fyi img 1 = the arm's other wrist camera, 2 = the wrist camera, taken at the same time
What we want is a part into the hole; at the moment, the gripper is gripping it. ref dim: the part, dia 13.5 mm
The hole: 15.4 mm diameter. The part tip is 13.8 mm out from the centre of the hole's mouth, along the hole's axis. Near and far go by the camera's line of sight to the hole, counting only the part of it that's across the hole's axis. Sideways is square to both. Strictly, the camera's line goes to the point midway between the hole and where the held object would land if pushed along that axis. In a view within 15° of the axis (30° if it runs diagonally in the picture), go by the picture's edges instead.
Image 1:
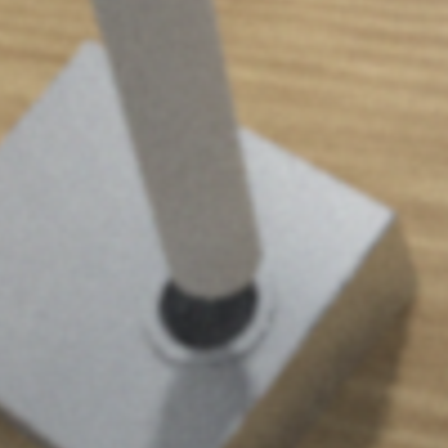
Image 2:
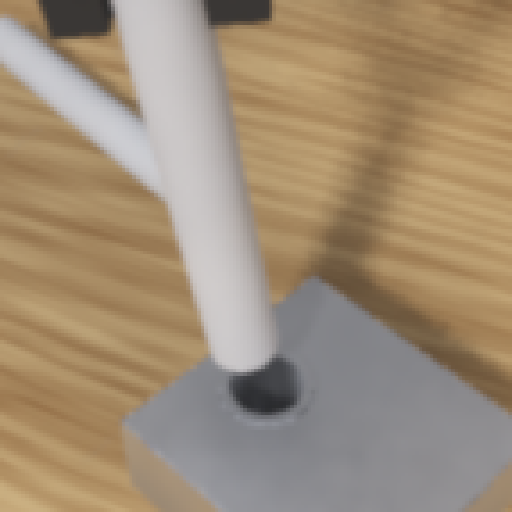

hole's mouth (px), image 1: (207, 303)
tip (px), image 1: (214, 255)
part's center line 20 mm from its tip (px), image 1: (193, 170)
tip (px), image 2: (244, 342)
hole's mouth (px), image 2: (266, 384)
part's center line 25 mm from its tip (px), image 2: (225, 266)
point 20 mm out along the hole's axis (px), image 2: (267, 321)
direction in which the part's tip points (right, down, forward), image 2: [0.11, 0.68, 0.73]
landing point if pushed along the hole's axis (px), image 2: (244, 384)
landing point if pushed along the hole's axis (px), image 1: (237, 296)
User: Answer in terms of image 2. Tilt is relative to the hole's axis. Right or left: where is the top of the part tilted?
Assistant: left
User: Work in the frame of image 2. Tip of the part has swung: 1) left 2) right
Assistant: 2
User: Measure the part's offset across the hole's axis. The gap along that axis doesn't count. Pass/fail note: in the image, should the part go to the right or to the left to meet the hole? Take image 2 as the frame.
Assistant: To the right
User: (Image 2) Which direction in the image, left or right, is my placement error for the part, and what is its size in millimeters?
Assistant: Left, 4.5 mm
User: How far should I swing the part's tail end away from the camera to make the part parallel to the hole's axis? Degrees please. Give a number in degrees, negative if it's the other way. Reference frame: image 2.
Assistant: +6
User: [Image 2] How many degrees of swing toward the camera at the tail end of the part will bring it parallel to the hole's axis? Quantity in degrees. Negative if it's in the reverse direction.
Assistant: -6
